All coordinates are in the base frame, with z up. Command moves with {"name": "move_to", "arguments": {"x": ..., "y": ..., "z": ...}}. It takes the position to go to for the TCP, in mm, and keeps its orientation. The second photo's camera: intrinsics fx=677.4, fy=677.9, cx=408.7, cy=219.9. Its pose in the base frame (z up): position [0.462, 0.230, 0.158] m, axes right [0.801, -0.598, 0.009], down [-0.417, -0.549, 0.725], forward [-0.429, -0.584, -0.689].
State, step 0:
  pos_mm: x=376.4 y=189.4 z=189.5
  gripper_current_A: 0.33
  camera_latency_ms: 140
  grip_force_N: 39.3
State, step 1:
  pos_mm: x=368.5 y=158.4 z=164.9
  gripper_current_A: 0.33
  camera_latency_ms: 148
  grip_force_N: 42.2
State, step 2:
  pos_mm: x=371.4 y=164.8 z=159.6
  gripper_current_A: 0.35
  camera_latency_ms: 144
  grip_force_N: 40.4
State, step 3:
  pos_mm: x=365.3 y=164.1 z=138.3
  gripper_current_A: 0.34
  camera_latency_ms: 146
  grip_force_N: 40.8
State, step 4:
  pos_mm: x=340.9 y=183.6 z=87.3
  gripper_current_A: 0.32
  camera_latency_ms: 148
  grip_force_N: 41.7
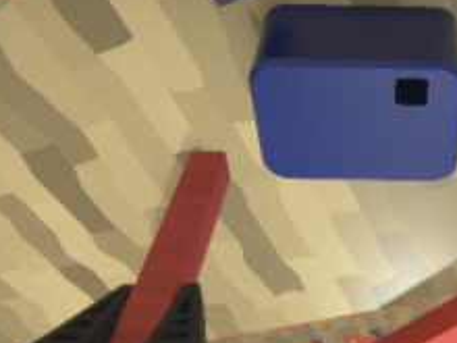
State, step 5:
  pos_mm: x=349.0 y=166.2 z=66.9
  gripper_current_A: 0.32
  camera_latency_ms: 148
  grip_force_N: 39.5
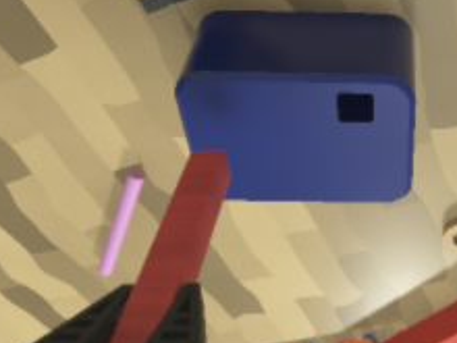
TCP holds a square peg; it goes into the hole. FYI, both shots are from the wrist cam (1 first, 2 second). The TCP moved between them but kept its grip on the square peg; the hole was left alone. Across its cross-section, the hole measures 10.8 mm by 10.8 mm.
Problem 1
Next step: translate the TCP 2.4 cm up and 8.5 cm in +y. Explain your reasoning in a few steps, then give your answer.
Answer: Now at x=349.0 y=166.2 z=66.9
Move by x=0.0 y=85.0 z=24.0
x: 349.0 + 0.0 = 349.0
y: 166.2 + 85.0 = 251.2
z: 66.9 + 24.0 = 90.9
Answer: {"name": "move_to", "arguments": {"x": 349.0, "y": 251.2, "z": 90.9}}

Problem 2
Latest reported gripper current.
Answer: 0.32 A

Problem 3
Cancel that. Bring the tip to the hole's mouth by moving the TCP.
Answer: {"name": "move_to", "arguments": {"x": 380.2, "y": 144.3, "z": 43.1}}

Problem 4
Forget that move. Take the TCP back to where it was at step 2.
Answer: {"name": "move_to", "arguments": {"x": 371.4, "y": 164.8, "z": 159.6}}
